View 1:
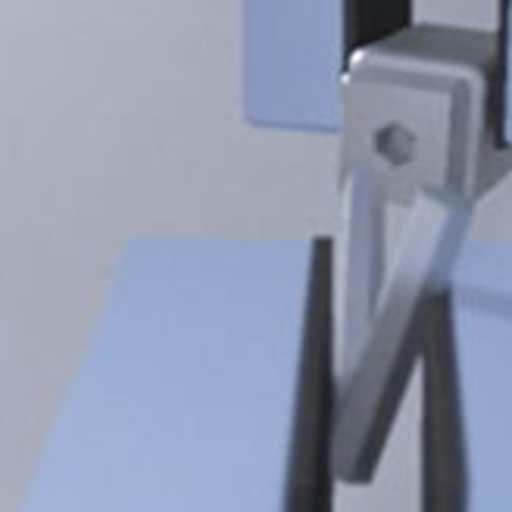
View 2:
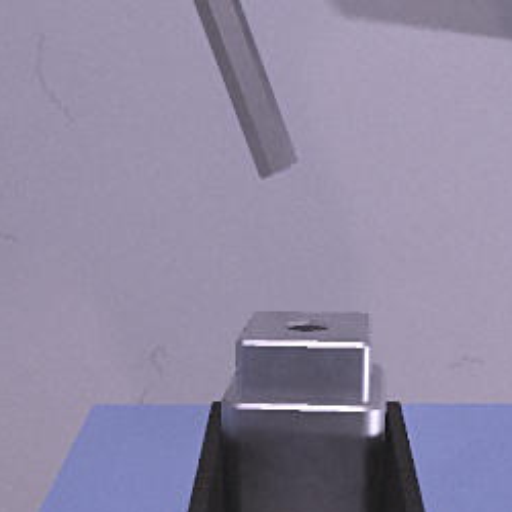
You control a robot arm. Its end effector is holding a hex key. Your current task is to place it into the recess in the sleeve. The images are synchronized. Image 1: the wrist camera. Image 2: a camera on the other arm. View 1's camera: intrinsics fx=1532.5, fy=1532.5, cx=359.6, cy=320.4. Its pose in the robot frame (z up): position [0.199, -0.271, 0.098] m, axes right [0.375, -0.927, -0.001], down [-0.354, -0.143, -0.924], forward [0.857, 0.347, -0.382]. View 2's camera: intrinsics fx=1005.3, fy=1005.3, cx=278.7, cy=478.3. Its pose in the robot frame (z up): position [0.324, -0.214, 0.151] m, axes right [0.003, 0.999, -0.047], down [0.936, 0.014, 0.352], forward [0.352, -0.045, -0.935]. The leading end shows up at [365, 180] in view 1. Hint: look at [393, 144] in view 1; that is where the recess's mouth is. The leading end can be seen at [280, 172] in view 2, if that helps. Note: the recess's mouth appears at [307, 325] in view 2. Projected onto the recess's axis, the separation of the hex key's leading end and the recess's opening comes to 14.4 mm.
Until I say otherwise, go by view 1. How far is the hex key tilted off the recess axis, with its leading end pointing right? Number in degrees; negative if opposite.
-21
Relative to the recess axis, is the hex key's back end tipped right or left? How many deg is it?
Right, 21 deg
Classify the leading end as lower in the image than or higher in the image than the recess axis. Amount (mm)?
Higher, 0.3 mm
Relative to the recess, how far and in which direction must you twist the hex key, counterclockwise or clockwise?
Twist it 15° counterclockwise.
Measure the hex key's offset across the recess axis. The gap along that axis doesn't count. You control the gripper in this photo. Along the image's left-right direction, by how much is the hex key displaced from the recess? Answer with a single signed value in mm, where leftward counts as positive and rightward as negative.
-2.6 mm
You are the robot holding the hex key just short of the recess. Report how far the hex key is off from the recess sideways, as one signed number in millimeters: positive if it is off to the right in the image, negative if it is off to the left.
+2.6 mm
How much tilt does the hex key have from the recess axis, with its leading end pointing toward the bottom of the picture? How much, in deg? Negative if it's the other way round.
-3
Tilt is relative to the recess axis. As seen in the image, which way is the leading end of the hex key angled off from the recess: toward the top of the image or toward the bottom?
top
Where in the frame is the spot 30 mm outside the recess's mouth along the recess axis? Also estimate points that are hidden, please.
[272, 225]
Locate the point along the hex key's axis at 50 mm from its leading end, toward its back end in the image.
[356, 432]
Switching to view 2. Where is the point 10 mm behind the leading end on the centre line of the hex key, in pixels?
[239, 63]
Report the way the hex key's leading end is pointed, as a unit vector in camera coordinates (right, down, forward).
[0.36, 0.89, 0.27]
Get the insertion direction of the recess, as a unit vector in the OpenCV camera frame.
[0.00, 0.93, 0.37]
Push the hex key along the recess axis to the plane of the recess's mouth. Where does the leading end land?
[280, 326]
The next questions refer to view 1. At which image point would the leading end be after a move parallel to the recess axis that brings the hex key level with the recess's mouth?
[417, 144]
